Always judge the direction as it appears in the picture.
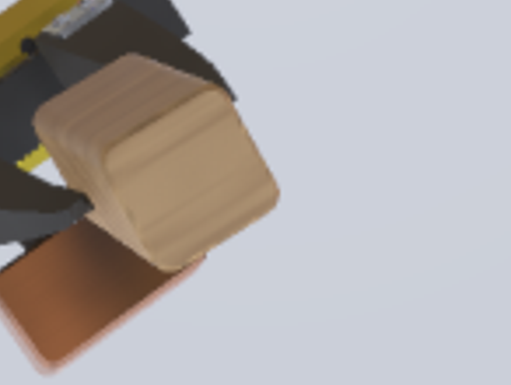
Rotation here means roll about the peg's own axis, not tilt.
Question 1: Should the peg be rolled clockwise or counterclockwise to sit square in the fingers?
counterclockwise

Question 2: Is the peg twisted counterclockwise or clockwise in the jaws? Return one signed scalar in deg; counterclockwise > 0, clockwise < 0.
-4

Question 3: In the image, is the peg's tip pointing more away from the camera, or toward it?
toward
